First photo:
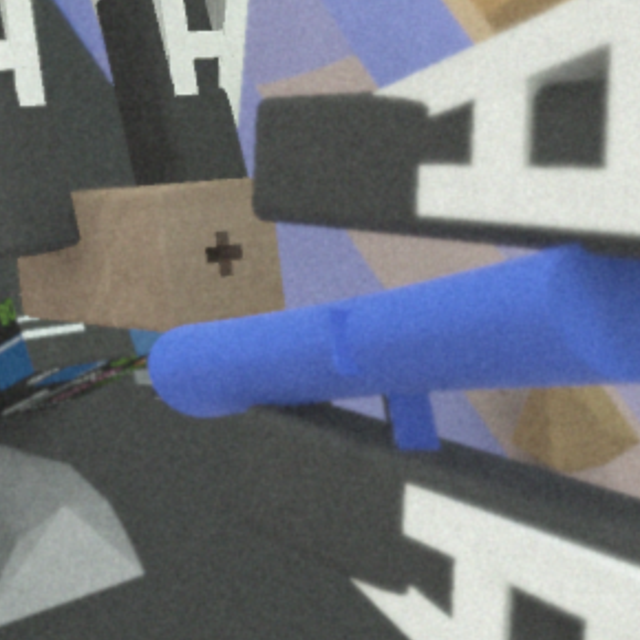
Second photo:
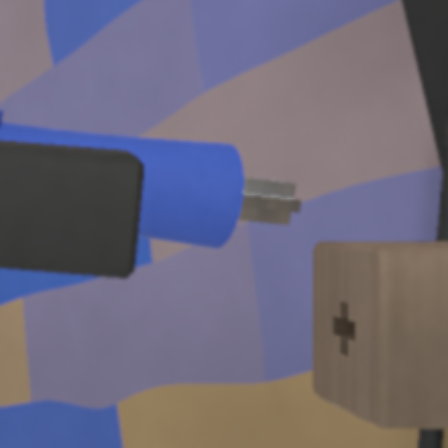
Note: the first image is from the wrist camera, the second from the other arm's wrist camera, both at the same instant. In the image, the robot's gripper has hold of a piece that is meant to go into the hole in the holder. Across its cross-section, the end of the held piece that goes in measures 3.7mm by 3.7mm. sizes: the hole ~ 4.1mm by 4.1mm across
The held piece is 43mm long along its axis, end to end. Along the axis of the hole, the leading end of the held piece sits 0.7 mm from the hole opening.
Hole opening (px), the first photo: (224, 253)
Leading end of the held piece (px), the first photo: (153, 377)
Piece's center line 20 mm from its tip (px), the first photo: (313, 354)
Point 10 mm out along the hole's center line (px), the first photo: (314, 254)
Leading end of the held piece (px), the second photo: (289, 203)
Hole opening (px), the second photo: (343, 328)
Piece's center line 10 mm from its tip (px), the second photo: (186, 192)
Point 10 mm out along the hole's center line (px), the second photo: (218, 329)
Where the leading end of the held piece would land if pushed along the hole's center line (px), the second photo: (296, 203)
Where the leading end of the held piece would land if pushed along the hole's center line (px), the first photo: (148, 376)

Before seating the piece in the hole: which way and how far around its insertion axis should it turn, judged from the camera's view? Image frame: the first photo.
counterclockwise 7°

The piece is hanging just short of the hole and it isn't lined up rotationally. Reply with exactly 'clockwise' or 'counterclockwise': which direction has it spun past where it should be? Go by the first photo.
clockwise

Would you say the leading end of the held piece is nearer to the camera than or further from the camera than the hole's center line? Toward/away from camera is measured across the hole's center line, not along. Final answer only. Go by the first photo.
Nearer

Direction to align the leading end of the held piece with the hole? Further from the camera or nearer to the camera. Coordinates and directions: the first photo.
Further

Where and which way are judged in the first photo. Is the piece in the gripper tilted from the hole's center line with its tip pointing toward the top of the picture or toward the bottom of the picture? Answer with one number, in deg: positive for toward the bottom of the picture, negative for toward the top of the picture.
11

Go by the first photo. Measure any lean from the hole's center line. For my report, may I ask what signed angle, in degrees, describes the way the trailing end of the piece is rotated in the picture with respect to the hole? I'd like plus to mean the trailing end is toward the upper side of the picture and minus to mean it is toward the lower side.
+11°

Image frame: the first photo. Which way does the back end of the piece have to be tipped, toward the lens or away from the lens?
Away from the lens

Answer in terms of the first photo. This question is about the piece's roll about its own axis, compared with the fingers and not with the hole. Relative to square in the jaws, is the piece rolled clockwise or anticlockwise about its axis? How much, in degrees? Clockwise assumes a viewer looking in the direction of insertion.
Anticlockwise, 1°
